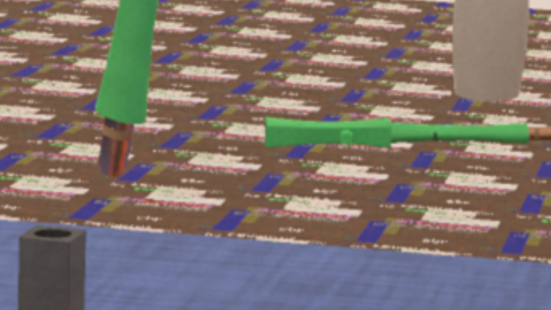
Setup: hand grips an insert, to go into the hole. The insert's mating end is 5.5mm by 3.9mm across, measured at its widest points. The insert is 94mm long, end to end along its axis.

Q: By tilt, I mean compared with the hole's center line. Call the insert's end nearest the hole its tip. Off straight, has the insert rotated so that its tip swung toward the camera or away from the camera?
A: Away from the camera
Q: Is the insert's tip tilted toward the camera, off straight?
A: No.
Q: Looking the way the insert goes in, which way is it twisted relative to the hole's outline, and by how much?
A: Clockwise, 20°
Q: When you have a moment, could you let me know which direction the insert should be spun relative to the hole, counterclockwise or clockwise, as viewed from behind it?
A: Counterclockwise
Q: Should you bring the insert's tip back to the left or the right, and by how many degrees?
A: The right, 7°
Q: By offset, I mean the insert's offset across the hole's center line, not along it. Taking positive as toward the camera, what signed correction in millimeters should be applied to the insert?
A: +28.0 mm
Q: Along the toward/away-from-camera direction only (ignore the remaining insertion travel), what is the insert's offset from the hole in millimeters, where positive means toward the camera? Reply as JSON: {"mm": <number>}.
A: {"mm": -28.0}
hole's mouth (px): (52, 233)
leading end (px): (111, 173)
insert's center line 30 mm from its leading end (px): (136, 18)
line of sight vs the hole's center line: 73°
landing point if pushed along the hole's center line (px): (110, 186)
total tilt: 10°
